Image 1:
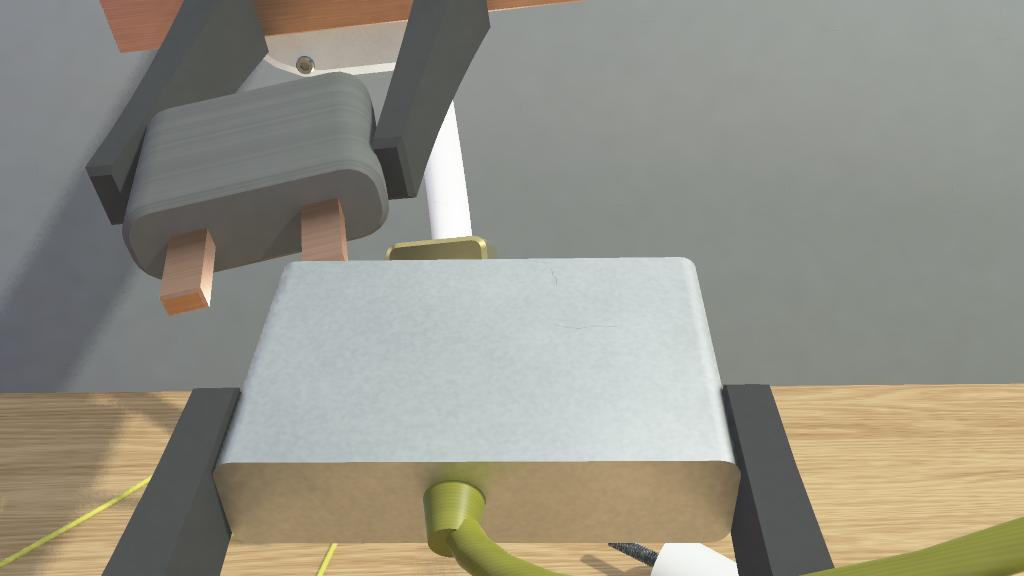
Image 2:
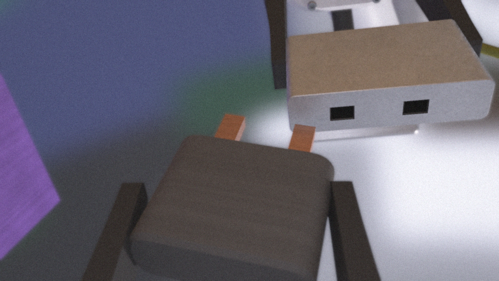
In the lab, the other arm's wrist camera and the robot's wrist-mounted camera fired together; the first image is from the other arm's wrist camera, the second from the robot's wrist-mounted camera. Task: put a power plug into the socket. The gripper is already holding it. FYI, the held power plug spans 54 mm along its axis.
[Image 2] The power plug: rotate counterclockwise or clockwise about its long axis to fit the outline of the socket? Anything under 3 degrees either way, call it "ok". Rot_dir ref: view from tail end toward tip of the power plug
counterclockwise

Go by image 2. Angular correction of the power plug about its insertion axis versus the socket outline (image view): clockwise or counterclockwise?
counterclockwise

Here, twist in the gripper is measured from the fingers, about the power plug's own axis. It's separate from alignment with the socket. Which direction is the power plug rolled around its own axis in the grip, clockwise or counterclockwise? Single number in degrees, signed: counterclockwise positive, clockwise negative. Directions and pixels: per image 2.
-1
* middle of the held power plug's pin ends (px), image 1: (255, 286)
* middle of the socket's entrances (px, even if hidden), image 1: (471, 295)
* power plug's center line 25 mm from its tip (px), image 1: (259, 201)
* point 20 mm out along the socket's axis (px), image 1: (478, 219)
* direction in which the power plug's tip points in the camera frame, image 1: [0.19, 0.59, -0.78]
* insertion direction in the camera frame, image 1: [-0.02, 0.62, -0.79]
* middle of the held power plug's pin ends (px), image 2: (270, 124)
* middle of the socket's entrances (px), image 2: (378, 110)
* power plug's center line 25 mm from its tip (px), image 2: (249, 180)
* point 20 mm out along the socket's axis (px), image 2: (390, 154)
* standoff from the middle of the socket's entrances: 3.0 mm
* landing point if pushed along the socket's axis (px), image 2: (270, 118)
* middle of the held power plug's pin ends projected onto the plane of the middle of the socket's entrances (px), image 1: (250, 299)

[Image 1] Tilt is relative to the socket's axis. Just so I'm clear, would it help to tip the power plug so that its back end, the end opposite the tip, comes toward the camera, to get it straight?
Yes

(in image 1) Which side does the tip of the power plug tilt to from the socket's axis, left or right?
right

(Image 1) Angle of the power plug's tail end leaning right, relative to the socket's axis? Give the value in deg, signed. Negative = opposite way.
-11
